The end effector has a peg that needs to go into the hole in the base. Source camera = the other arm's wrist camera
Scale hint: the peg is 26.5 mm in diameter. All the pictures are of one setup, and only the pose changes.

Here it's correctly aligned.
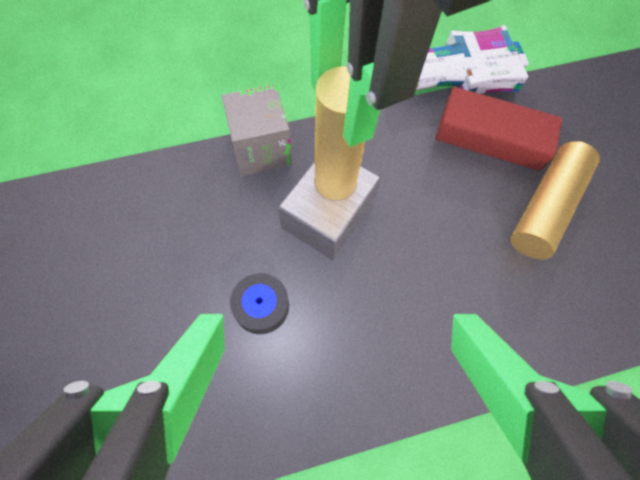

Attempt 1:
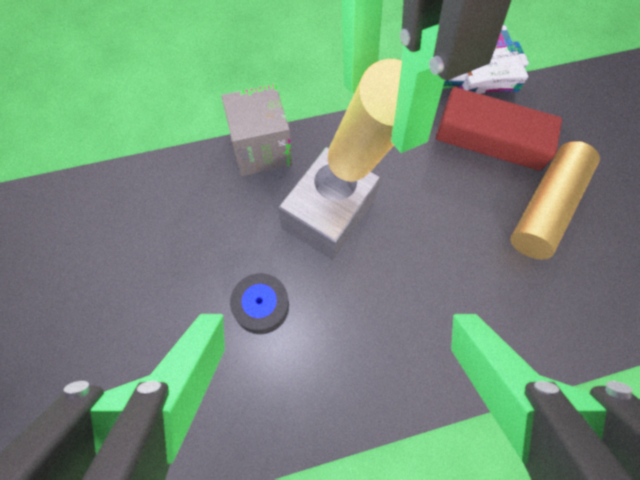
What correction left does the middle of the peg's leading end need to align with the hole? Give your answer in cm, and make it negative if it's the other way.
0.70
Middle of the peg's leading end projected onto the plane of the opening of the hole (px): (346, 185)
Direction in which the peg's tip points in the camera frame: [-0.13, 0.13, 0.98]
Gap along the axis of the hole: 2.95 cm

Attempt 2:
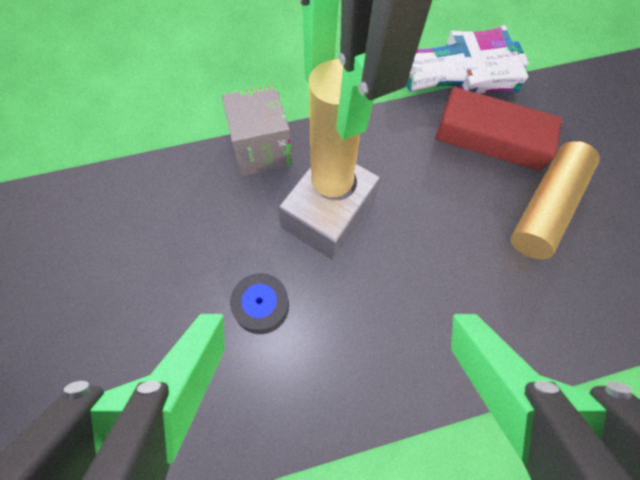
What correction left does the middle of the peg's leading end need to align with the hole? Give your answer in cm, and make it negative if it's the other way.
-0.23
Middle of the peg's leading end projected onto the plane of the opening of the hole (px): (332, 179)
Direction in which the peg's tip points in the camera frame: [-0.01, 0.42, 0.91]
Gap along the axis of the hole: 0.13 cm

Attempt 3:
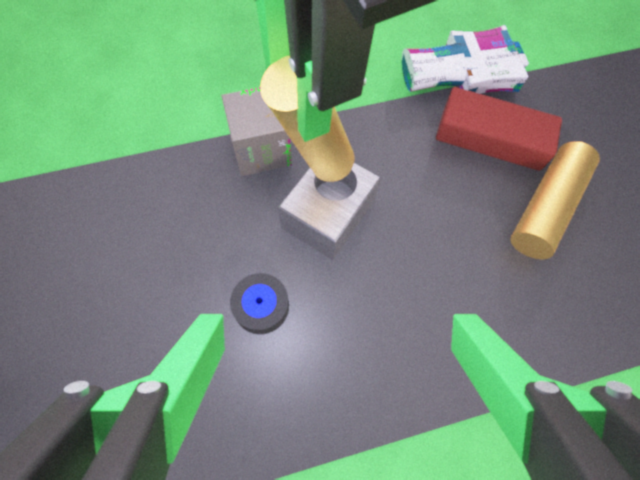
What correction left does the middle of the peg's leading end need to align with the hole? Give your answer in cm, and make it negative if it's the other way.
-0.31
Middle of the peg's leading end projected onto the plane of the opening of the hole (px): (331, 174)
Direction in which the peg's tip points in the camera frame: [0.25, 0.24, 0.94]
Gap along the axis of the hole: 1.50 cm

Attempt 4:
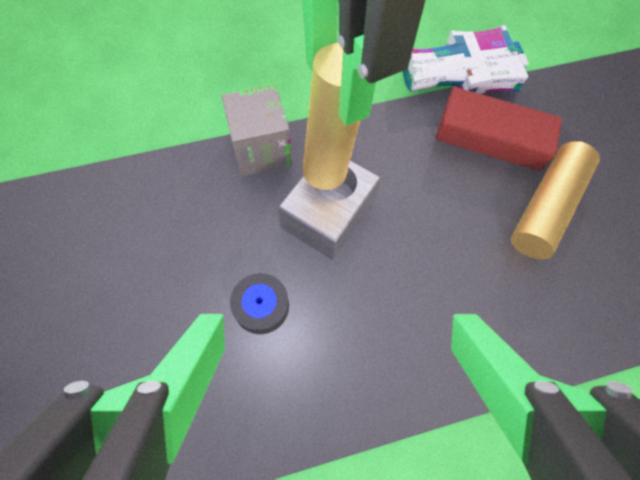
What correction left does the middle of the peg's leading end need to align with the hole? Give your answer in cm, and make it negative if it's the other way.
-0.73
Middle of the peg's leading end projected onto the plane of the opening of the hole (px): (324, 178)
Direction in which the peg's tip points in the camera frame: [-0.09, 0.44, 0.89]
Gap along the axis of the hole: 0.86 cm

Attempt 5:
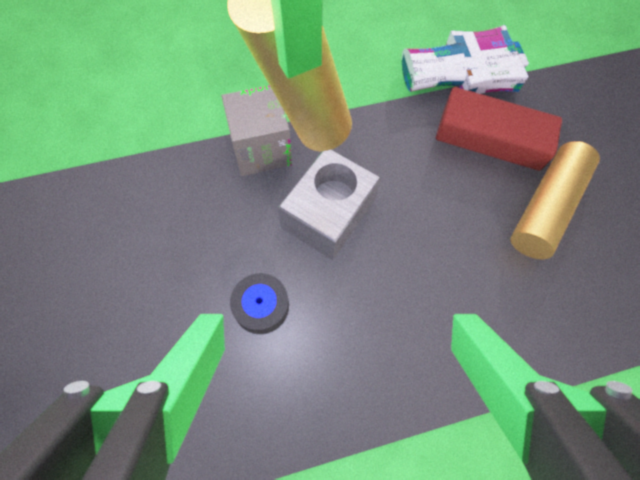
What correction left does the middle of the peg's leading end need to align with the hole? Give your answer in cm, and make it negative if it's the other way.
-0.83
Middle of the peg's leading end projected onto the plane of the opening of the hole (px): (321, 192)
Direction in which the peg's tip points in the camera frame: [0.22, 0.26, 0.94]
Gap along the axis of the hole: 6.47 cm
